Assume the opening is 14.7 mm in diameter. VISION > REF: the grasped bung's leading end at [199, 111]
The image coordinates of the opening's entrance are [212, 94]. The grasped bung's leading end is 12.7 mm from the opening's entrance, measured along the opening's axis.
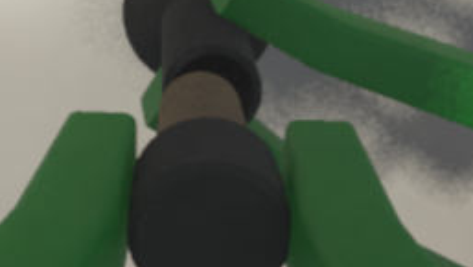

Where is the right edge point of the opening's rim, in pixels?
[253, 88]
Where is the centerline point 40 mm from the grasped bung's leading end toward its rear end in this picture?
[210, 234]
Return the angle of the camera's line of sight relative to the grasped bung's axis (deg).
21 degrees
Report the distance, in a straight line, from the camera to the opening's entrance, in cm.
14.7 cm
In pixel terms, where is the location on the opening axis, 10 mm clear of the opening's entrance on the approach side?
[216, 115]
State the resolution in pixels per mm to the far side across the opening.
5.3
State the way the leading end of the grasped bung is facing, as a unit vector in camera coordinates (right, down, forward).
[-0.05, -0.47, 0.88]
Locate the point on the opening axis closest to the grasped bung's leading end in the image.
[217, 121]
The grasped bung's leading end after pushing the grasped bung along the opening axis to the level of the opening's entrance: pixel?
[196, 84]
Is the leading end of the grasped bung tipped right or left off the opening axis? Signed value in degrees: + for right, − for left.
1
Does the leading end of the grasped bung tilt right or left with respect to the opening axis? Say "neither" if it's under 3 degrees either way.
neither
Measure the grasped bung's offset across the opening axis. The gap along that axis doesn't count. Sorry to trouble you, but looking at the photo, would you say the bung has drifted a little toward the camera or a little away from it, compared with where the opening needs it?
toward
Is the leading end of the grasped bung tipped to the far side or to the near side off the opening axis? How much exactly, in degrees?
0 degrees
